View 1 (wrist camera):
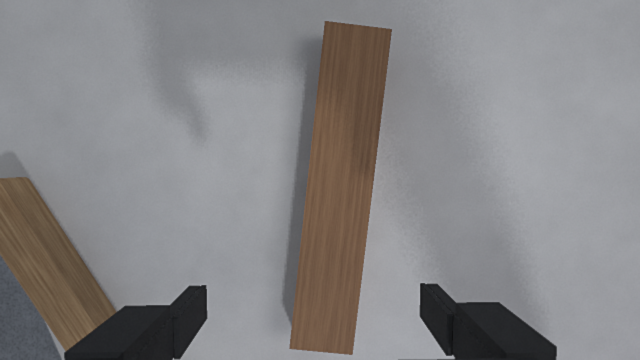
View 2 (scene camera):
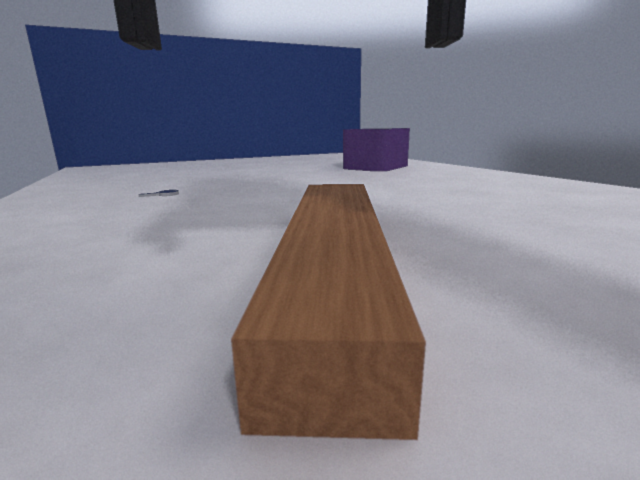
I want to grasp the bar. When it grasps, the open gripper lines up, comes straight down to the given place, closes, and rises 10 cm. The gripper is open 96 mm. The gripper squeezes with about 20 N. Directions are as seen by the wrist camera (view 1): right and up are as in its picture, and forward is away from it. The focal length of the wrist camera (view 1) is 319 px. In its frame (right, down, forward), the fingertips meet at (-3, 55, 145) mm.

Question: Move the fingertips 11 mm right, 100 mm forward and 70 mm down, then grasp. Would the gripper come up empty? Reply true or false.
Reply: true

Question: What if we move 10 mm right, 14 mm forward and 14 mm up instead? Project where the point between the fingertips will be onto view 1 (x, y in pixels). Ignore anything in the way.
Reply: (335, 261)

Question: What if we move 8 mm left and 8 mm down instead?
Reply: (295, 317)

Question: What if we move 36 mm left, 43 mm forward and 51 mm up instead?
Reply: (254, 186)
